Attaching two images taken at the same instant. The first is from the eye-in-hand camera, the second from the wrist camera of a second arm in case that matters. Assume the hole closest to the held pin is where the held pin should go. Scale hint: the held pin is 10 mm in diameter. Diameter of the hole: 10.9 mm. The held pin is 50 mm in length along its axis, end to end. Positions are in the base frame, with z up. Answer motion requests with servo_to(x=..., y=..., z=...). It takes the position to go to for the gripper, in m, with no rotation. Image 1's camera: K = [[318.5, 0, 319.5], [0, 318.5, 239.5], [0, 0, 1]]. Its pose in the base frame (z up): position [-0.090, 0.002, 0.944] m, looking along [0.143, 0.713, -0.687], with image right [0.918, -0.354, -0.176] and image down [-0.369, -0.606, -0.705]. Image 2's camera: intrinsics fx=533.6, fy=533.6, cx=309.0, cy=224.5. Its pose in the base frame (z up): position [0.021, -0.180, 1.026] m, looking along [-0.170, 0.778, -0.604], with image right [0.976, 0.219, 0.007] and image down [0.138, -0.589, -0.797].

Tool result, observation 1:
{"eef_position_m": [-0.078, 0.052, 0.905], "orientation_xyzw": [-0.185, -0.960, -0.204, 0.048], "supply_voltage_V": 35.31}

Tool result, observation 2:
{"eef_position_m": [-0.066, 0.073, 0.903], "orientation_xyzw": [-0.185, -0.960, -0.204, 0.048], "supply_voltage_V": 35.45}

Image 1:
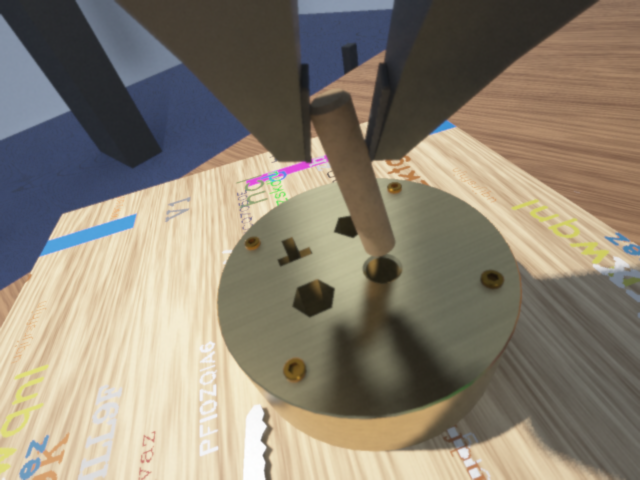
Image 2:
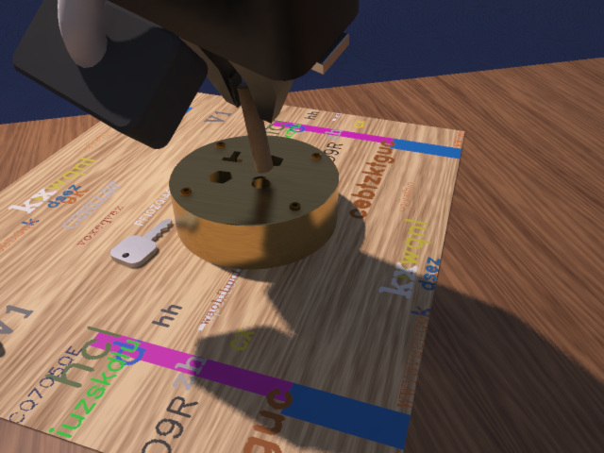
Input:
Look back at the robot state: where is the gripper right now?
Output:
[-0.066, 0.073, 0.903]
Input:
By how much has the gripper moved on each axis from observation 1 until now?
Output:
[0.012, 0.021, -0.002]
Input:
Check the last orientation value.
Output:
[-0.185, -0.960, -0.204, 0.048]
